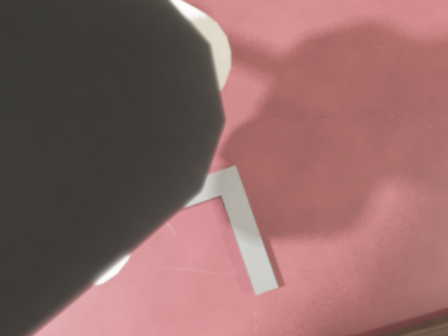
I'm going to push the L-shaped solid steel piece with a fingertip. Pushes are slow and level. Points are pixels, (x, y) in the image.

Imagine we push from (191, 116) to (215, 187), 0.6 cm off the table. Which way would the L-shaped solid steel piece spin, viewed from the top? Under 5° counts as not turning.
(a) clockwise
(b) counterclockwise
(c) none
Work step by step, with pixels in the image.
In the image, it goes mostly down.
The center of mass is at (226, 218).
The push's line passes through the center of mass.
Pushing down, through the center of mass, slides it with almost no turn.
Answer: c
